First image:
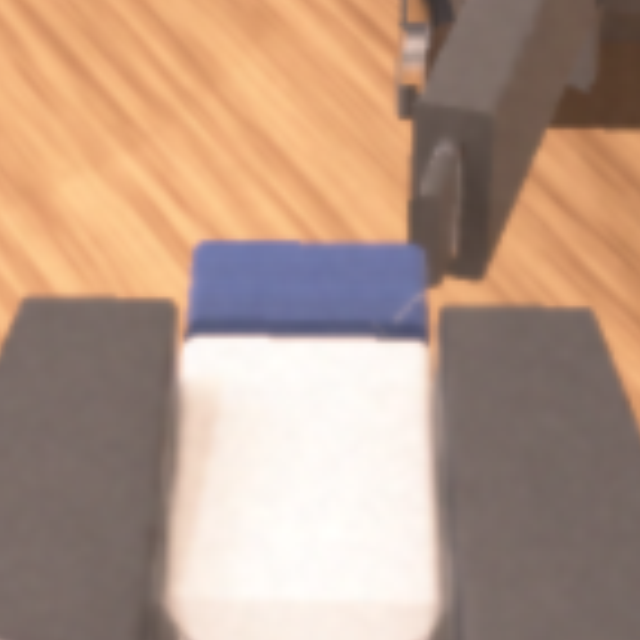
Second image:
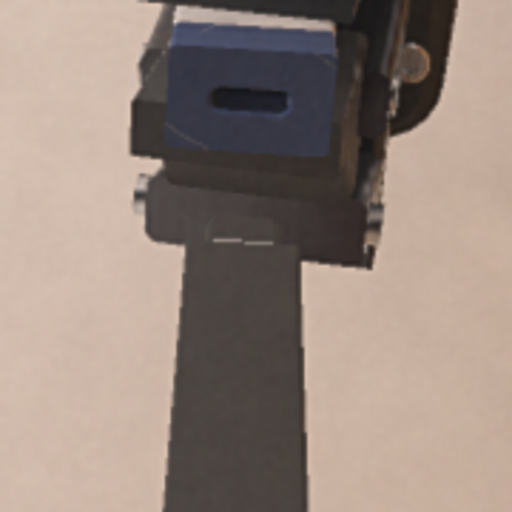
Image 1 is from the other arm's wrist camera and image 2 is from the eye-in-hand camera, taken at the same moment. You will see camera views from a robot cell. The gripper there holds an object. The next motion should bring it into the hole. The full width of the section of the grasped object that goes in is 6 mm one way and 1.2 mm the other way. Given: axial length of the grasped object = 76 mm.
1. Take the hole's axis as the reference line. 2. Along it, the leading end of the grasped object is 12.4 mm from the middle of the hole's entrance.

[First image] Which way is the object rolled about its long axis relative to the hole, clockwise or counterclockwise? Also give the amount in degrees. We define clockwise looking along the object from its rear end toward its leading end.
1° counterclockwise

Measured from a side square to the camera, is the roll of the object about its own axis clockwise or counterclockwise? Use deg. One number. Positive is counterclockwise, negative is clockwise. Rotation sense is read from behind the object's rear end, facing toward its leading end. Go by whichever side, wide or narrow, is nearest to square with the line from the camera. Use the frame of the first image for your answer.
-19

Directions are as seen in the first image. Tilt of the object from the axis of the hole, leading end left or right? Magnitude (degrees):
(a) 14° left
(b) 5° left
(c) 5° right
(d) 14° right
a

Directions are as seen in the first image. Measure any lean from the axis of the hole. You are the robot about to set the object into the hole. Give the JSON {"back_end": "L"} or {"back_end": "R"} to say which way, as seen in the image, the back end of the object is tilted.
{"back_end": "R"}

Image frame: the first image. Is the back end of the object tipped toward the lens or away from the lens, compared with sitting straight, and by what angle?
Away from the lens, 2°
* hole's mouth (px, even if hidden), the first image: (306, 393)
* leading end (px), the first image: (427, 242)
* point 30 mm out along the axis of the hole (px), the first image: (313, 63)
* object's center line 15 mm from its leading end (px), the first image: (491, 100)
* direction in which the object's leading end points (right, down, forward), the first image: [-0.25, 0.26, -0.93]
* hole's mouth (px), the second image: (249, 101)
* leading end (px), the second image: (242, 221)
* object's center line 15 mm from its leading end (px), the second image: (239, 352)
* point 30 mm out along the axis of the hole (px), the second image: (241, 262)
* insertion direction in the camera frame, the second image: [0.06, -0.45, 0.89]
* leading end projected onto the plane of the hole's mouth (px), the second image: (246, 159)
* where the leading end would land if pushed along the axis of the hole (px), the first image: (436, 397)
